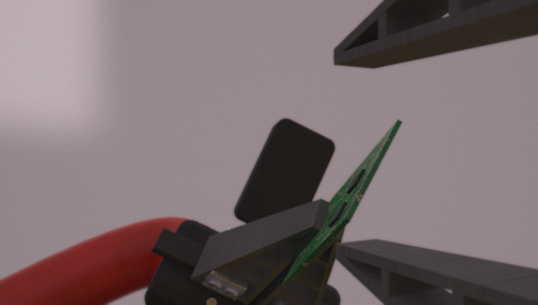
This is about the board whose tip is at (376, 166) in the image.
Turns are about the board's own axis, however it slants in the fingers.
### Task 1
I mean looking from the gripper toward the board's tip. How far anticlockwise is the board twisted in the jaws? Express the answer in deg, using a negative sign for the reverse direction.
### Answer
+11

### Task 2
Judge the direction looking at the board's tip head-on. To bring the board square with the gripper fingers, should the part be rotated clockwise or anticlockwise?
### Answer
anticlockwise

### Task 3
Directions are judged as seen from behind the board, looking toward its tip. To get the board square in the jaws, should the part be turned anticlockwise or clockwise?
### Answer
clockwise

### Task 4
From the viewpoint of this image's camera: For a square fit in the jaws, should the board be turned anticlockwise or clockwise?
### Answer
anticlockwise
